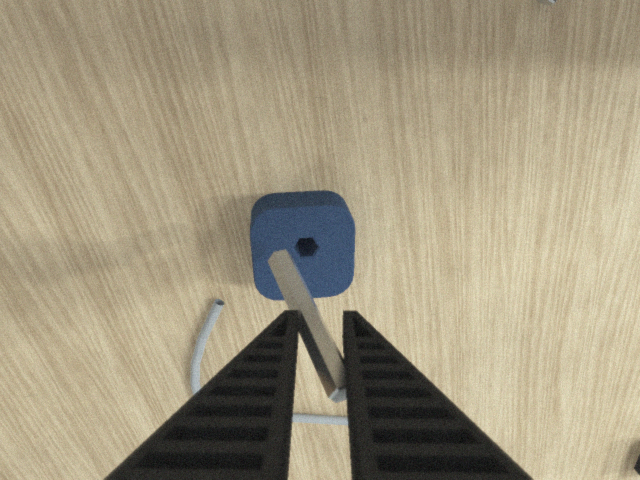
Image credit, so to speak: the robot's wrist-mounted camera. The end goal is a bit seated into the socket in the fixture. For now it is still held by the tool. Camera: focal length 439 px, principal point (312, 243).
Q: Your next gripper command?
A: Tilt the bit's tail end 14° to the left and 17° nearer to the camera, pivoting on its leading end. Move the bit 10.4 mm to the right and 3.3 mm further from the camera. Then push it straight in.

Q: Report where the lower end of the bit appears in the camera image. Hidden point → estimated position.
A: (279, 257)

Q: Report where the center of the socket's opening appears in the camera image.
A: (306, 247)

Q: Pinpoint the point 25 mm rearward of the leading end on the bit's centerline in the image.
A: (303, 308)

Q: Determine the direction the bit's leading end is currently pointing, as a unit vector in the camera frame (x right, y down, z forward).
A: [-0.36, -0.64, 0.68]

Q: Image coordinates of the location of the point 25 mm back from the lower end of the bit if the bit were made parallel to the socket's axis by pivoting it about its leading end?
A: (282, 296)

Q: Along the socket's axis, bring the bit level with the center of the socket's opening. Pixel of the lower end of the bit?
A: (278, 244)

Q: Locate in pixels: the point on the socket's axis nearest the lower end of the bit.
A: (308, 261)
